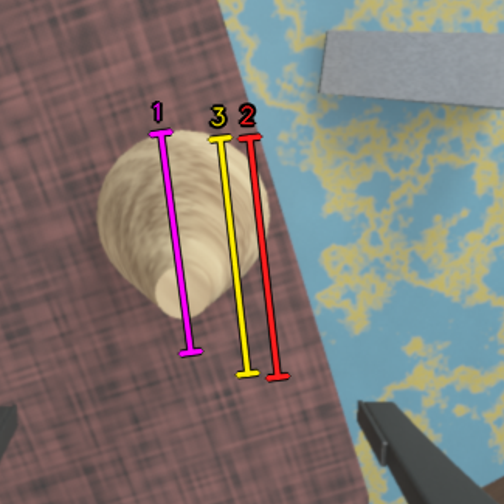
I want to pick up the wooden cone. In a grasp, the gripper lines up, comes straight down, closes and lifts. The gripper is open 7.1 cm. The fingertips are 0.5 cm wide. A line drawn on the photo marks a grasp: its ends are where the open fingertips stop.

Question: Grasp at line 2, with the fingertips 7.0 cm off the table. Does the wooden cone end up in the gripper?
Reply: No.
